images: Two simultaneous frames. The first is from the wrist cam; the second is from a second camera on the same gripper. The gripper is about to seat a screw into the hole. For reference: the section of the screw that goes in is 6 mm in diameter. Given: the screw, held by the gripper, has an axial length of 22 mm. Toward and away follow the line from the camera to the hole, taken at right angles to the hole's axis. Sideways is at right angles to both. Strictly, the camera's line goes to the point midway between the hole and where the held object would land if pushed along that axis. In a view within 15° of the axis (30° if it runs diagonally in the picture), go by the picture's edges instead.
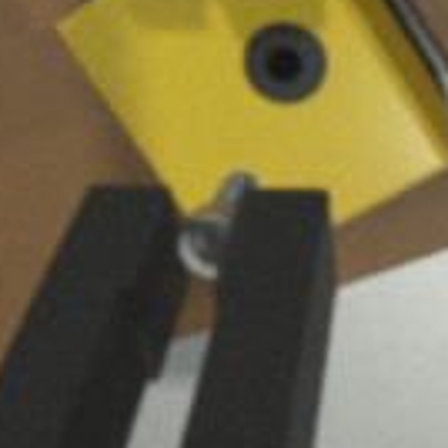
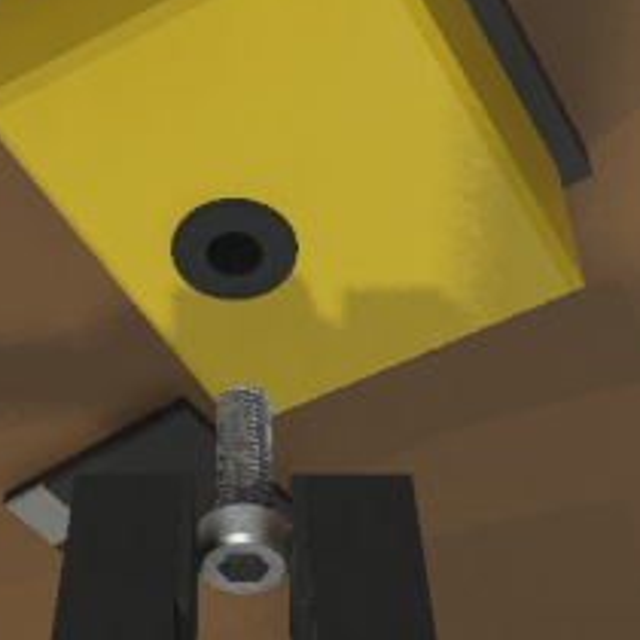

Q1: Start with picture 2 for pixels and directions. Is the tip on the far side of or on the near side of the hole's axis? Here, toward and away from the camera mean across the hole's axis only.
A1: Near side
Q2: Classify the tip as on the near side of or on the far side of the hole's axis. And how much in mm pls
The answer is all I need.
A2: 8 mm to the near side
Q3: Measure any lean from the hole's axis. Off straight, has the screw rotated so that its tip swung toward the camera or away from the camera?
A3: Toward the camera
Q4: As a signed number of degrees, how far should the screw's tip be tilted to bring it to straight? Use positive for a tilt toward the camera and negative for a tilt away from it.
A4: -3.5°
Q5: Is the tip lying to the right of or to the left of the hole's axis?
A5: Right
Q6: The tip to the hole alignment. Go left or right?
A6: Left
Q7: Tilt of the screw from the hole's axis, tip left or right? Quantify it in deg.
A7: 0.1° right
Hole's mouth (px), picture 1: [283, 64]
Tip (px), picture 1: [242, 187]
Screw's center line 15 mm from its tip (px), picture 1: [220, 226]
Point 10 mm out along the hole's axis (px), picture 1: [274, 82]
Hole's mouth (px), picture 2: [234, 254]
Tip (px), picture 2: [244, 403]
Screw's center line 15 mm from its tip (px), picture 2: [243, 513]
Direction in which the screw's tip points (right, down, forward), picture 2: [0.00, -0.73, 0.68]
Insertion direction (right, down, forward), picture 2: [0.00, -0.69, 0.73]
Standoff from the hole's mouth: 36 mm
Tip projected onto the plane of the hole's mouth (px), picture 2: [244, 200]
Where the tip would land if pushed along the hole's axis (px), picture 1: [280, 107]
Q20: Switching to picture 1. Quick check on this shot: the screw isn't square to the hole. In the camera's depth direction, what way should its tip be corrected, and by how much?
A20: Toward the camera, 3.1°
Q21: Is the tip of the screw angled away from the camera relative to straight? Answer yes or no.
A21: yes
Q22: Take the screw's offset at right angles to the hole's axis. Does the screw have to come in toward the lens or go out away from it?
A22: in
